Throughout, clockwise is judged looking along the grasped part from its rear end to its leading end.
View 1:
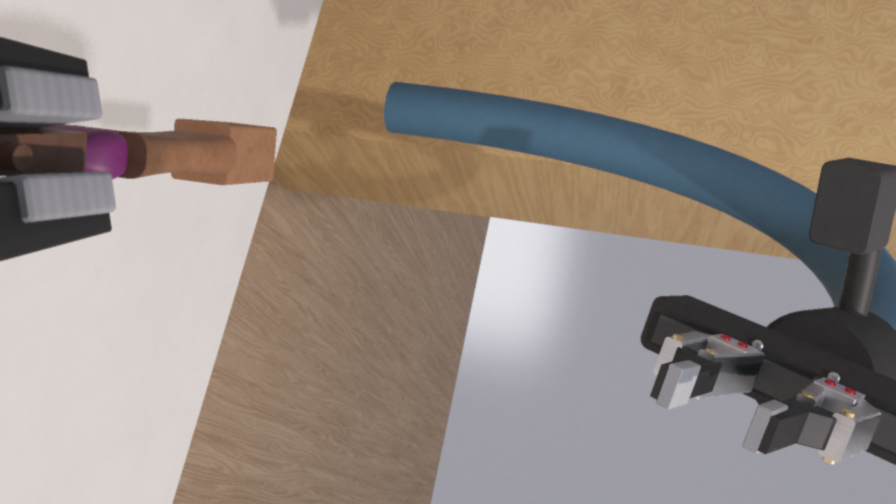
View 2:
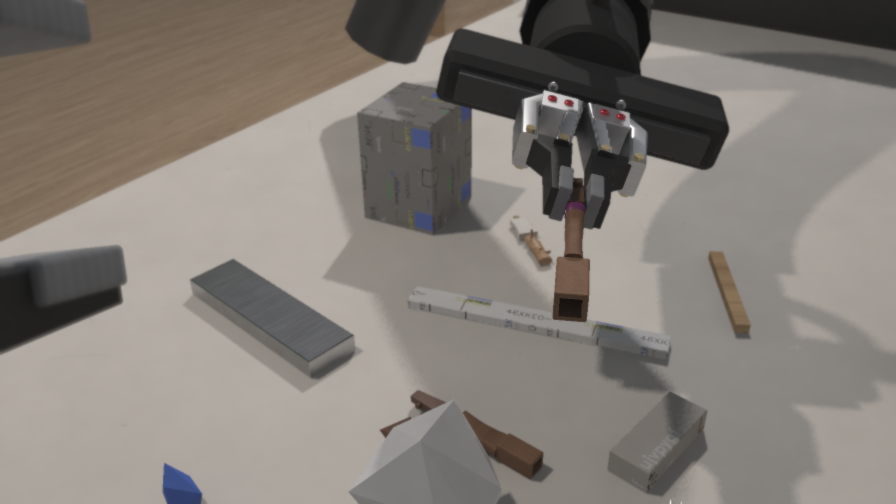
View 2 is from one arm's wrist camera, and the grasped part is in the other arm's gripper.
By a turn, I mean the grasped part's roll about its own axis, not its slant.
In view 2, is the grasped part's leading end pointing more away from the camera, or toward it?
toward
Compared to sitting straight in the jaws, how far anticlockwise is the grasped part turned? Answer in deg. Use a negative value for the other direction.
-13
